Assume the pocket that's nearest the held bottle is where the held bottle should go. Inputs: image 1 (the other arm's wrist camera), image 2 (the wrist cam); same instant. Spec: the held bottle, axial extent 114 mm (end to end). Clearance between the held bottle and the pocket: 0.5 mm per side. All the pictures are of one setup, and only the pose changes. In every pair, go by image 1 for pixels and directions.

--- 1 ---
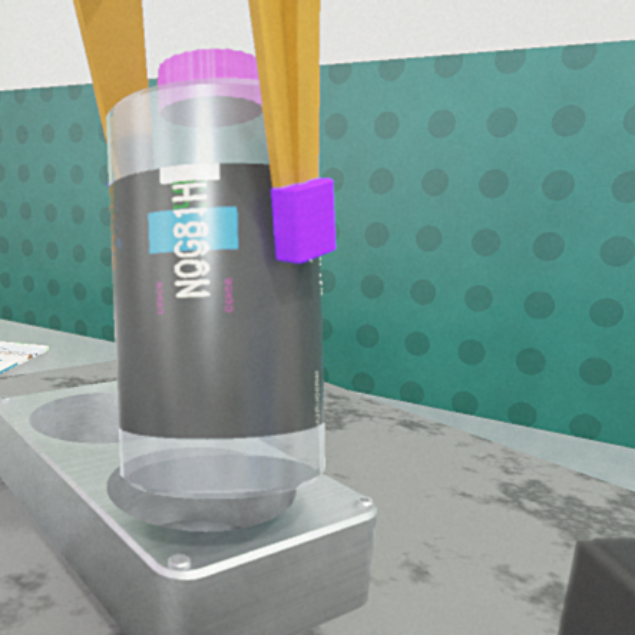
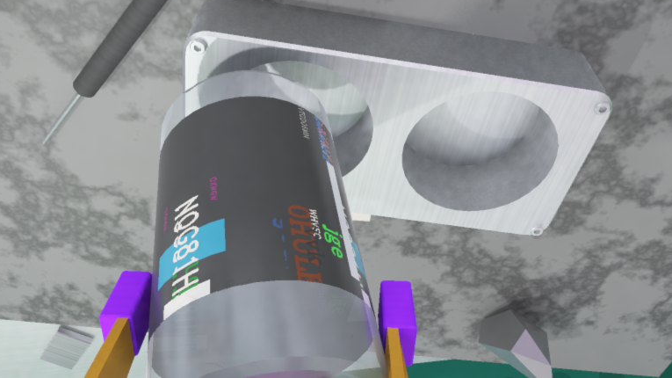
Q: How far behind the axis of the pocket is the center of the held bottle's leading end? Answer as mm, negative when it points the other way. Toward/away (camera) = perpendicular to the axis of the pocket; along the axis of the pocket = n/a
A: -15.6
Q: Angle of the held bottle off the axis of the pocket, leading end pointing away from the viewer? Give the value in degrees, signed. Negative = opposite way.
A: -12
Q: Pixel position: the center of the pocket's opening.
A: (201, 483)
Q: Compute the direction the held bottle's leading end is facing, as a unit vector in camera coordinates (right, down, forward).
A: [0.03, 1.00, 0.06]

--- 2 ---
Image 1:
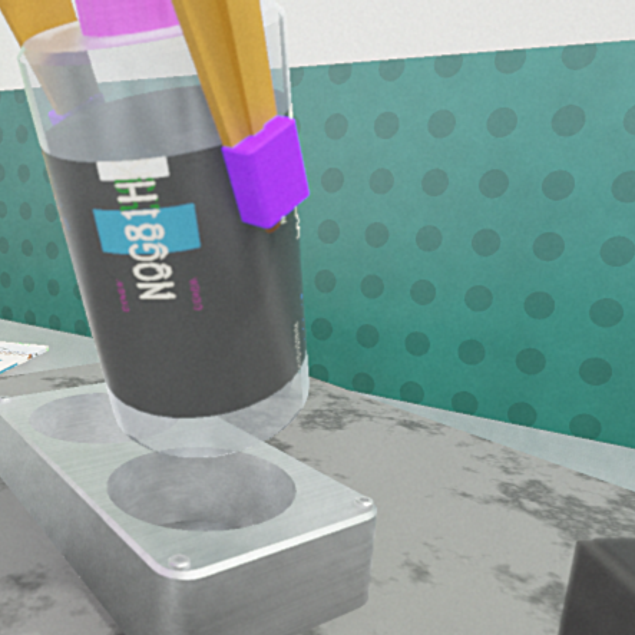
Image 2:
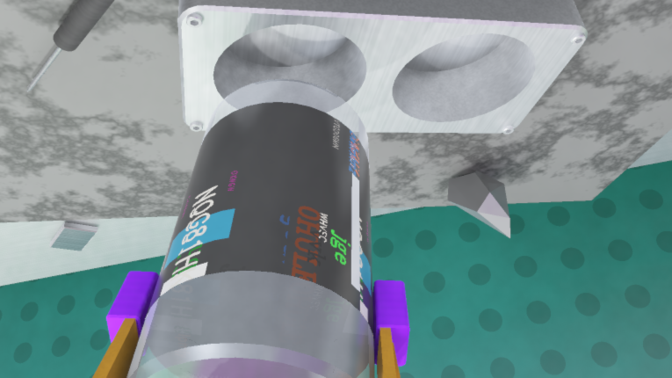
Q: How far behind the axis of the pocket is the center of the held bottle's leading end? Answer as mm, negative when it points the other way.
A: -2.4
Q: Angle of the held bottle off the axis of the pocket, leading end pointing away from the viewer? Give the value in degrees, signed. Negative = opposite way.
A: 19
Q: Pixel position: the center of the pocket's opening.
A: (201, 483)
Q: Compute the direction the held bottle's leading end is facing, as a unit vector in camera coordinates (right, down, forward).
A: [0.14, 0.82, 0.56]

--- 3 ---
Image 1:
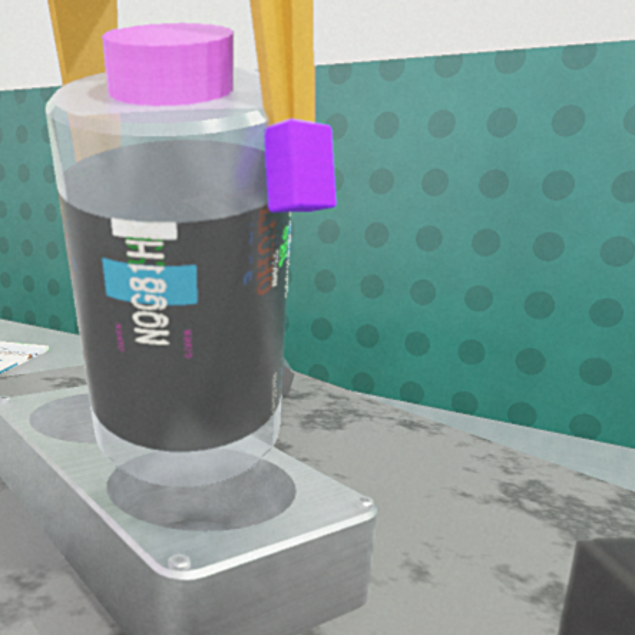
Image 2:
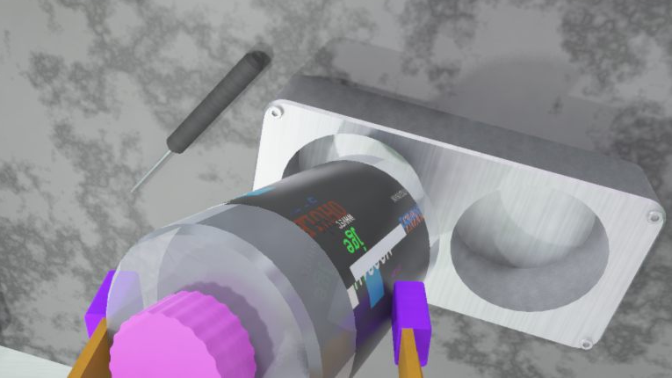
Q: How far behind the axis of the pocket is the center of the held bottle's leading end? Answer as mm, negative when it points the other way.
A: 7.4
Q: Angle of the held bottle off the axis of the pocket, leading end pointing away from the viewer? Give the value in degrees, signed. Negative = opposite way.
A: 20
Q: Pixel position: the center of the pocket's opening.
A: (201, 483)
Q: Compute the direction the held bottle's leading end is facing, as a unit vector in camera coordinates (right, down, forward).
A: [0.03, 0.82, 0.57]

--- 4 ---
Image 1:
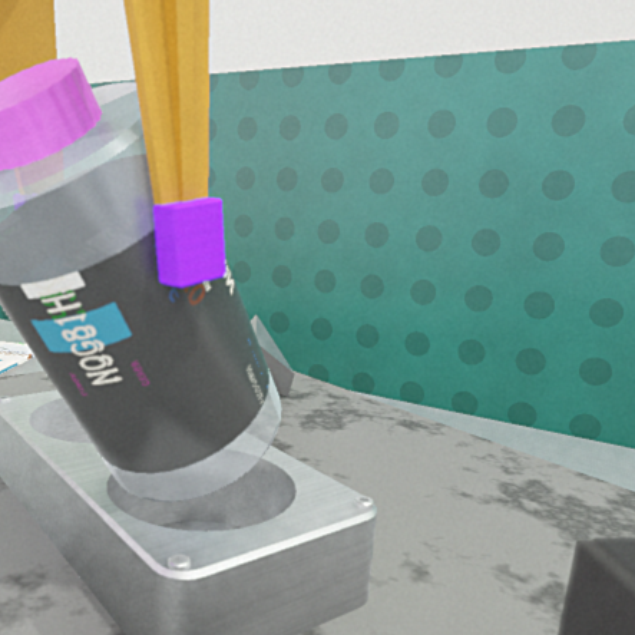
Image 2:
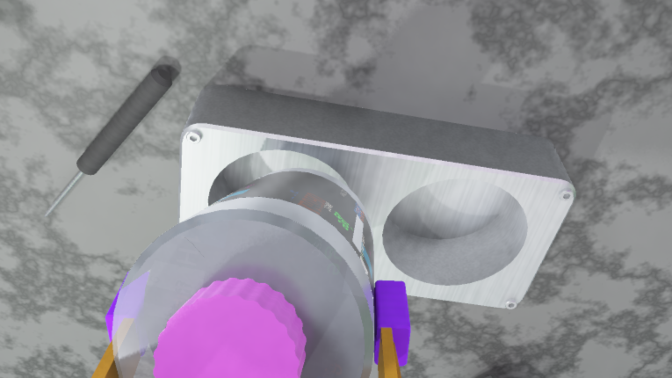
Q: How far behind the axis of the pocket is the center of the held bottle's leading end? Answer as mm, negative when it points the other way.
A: 8.2
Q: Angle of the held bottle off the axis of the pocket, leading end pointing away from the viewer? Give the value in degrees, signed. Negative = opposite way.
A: 24
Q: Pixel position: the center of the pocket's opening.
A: (201, 483)
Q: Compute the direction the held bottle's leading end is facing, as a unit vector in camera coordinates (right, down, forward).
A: [0.34, 0.73, 0.59]
